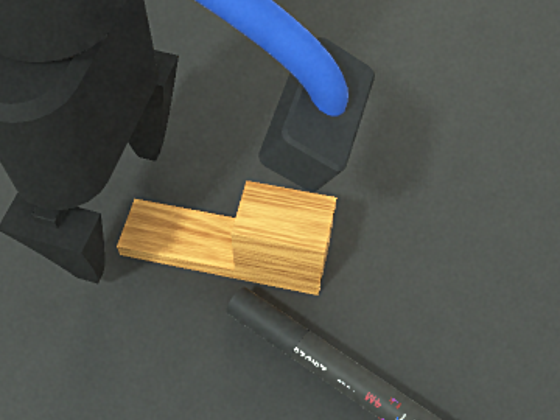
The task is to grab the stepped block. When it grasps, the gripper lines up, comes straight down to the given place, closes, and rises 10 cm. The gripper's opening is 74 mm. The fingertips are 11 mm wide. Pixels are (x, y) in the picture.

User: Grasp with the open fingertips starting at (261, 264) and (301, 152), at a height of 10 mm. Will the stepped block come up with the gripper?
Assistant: No
